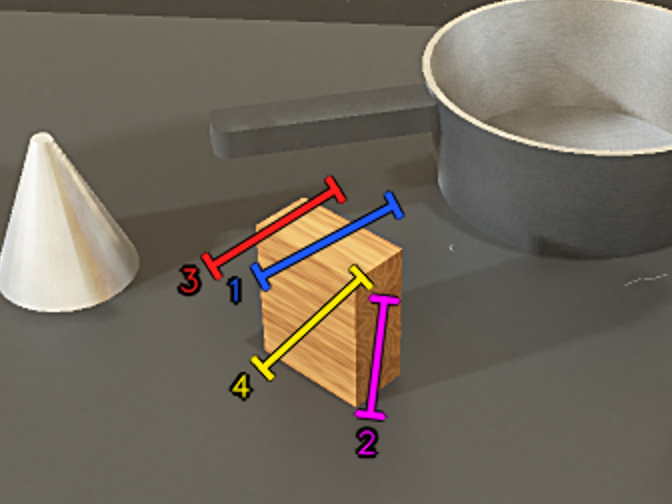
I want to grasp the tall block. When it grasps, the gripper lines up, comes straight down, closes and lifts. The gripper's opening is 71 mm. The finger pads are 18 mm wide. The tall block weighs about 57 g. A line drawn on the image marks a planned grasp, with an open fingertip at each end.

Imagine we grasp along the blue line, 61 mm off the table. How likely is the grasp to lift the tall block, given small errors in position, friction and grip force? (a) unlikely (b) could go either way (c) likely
c
